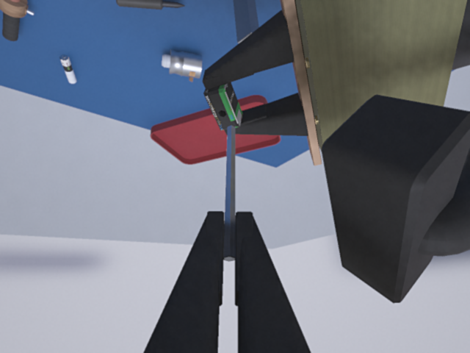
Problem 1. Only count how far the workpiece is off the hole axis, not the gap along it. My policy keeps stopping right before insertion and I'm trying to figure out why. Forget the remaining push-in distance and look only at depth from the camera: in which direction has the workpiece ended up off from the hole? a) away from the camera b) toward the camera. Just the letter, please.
b

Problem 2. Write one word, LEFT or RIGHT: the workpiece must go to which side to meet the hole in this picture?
LEFT

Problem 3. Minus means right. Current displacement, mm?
-7.3 mm

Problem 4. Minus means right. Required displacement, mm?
7.3 mm

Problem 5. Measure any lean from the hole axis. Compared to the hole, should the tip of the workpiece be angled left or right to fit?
Right.
